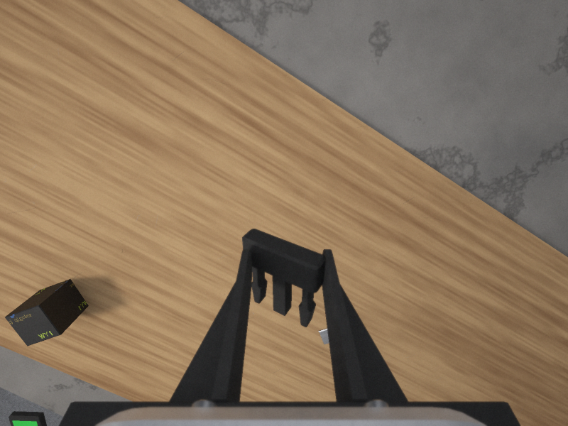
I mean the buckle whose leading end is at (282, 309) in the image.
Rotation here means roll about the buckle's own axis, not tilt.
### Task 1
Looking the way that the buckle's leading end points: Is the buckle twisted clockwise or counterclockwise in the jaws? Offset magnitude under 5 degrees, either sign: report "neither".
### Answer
Clockwise
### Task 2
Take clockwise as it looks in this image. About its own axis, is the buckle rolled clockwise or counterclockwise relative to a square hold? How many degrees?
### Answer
Clockwise, 31 degrees
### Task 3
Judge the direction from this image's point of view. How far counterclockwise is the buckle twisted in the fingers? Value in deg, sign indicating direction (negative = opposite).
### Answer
-31
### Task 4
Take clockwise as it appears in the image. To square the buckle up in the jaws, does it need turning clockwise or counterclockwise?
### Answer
Counterclockwise
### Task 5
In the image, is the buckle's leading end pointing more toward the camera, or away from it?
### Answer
Away
